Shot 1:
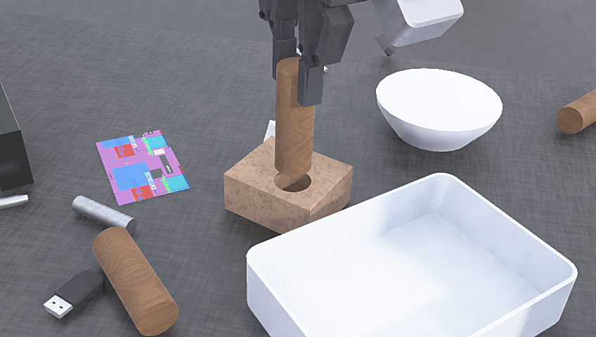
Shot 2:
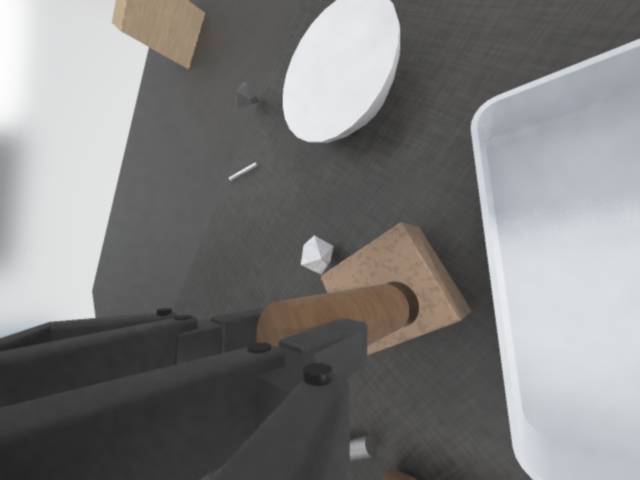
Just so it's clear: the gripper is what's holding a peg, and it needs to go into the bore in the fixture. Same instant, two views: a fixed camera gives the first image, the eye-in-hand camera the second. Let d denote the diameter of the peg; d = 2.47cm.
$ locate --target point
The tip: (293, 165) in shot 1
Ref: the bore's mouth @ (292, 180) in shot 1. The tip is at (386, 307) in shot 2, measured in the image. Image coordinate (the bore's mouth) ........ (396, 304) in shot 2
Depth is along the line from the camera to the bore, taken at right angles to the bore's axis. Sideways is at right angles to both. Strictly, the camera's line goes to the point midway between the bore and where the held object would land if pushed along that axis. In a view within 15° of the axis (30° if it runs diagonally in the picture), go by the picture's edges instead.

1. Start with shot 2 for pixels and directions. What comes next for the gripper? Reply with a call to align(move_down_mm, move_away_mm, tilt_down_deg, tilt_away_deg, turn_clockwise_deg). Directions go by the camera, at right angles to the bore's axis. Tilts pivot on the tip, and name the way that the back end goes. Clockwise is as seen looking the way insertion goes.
align(0.1, -0.1, 0, 0, 0)
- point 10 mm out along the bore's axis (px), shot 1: (292, 168)
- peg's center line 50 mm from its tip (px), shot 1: (295, 100)
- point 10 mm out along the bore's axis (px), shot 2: (388, 306)
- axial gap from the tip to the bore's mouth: 1.29 cm
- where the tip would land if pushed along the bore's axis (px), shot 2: (396, 304)
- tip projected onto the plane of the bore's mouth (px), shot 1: (292, 180)
